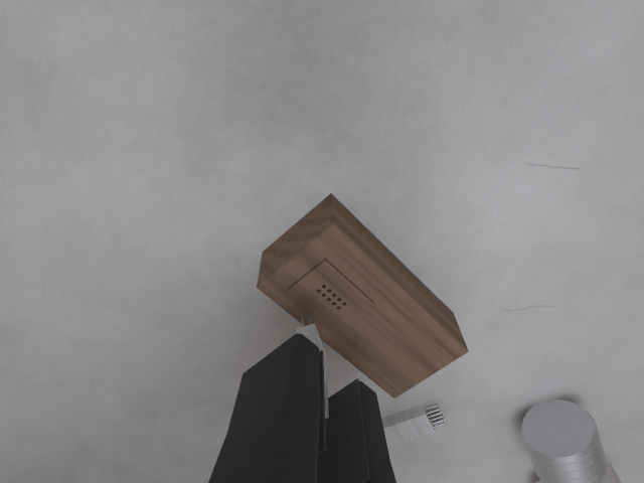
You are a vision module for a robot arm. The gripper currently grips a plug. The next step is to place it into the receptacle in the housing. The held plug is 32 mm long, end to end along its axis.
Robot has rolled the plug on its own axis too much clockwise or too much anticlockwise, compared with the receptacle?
clockwise
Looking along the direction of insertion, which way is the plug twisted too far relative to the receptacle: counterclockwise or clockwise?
clockwise
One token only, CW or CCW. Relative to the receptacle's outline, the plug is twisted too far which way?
CW
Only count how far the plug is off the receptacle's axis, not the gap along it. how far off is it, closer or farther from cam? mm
farther, 7 mm
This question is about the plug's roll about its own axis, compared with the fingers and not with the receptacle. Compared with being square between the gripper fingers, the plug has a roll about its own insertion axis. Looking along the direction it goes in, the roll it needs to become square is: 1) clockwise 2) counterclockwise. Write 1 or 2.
2
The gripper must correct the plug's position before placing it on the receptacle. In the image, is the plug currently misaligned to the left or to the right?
To the left
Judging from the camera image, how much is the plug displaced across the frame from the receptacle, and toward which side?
7 mm toward the left
